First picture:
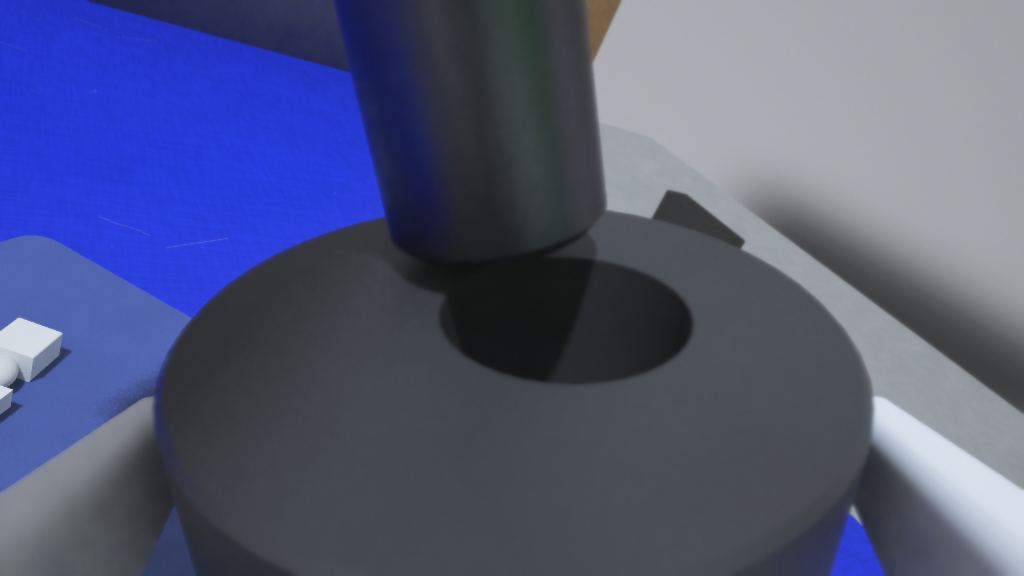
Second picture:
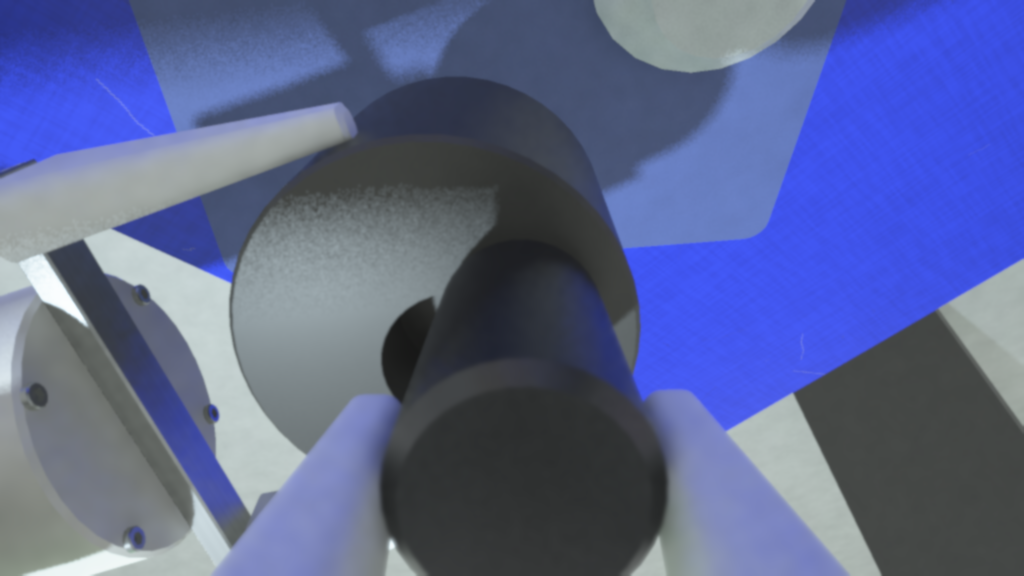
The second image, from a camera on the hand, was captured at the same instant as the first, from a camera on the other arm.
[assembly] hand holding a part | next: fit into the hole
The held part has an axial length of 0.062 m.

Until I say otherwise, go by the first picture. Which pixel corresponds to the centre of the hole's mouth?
(565,311)
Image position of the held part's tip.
(500,229)
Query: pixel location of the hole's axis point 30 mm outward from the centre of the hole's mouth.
(575,47)
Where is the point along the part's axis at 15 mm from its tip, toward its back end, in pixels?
(481,117)
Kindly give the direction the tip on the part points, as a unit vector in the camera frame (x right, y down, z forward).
[0.15, 0.89, 0.43]
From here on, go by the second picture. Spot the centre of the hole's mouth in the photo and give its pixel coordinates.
(459,364)
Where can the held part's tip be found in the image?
(521,316)
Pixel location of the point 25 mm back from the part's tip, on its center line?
(521,367)
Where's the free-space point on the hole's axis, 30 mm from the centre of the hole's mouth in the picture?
(446,463)
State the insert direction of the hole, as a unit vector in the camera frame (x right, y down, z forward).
[0.00, -0.41, 0.91]
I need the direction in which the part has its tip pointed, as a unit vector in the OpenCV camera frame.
[0.01, -0.26, 0.96]
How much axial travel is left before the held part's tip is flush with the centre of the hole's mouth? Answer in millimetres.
4.1 mm
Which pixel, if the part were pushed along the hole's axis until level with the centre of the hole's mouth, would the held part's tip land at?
(520,306)
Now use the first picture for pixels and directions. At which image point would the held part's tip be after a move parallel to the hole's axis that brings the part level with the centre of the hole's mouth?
(500,257)
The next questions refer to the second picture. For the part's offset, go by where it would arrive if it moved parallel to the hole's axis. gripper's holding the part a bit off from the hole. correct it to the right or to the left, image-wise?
to the left
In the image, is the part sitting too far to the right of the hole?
Yes
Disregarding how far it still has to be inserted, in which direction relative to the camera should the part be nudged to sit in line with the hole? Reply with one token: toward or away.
away
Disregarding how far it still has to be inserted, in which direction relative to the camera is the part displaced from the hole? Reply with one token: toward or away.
toward
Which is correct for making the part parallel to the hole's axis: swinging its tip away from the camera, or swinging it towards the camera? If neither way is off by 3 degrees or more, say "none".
towards
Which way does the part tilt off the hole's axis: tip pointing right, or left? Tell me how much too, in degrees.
0.9 degrees right
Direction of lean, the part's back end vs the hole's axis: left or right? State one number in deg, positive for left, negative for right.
0.9
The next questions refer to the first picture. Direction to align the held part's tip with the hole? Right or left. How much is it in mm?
8.2 mm right
